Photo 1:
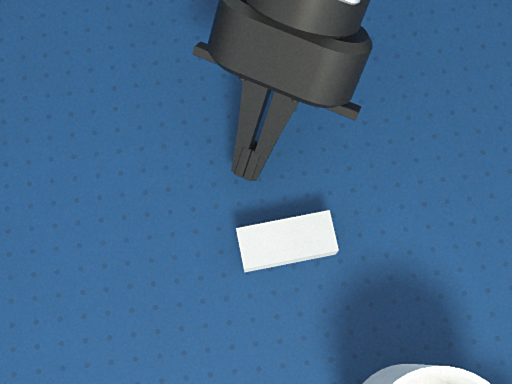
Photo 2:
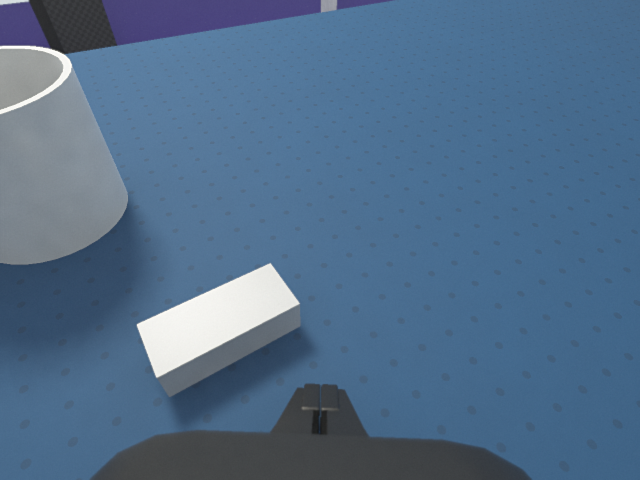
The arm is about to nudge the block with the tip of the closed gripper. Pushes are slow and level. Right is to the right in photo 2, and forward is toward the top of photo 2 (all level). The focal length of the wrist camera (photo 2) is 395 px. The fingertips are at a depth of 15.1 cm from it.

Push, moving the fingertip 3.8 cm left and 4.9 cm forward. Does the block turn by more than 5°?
Yes

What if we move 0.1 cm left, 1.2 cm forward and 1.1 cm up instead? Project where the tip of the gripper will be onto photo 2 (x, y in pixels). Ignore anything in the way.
[317, 358]

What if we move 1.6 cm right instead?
[361, 402]

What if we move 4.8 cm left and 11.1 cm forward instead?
[237, 208]

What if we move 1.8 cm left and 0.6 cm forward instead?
[275, 387]
